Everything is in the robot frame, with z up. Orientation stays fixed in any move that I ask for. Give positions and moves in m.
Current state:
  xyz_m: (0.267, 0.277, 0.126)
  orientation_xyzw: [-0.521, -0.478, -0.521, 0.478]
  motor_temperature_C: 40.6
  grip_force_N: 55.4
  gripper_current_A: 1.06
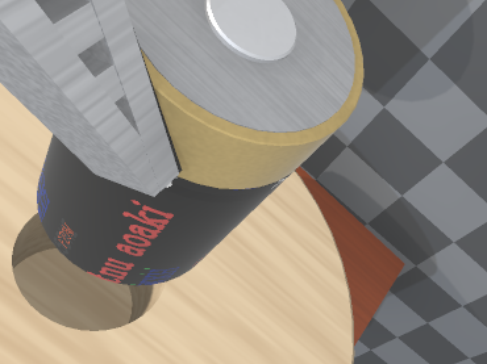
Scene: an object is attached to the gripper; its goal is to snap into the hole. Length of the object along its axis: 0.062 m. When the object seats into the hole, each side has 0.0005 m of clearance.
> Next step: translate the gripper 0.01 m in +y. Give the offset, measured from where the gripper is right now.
(0.000, 0.010, 0.000)
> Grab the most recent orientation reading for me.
[-0.521, -0.478, -0.521, 0.478]
